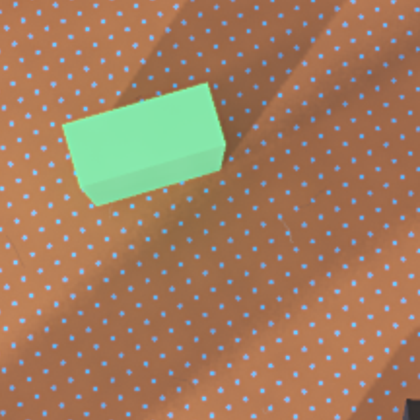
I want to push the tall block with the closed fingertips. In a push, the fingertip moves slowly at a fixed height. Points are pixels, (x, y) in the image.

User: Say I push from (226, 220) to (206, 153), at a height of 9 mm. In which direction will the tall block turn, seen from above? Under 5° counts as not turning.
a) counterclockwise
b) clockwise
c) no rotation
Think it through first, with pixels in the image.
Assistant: In the image, it goes mostly up.
The center of mass is at (147, 149). Projected to the push's height, it's at (150, 159).
The push's line passes right of the center of mass.
Pushing up, right of the center of mass, turns it counterclockwise.
Answer: a
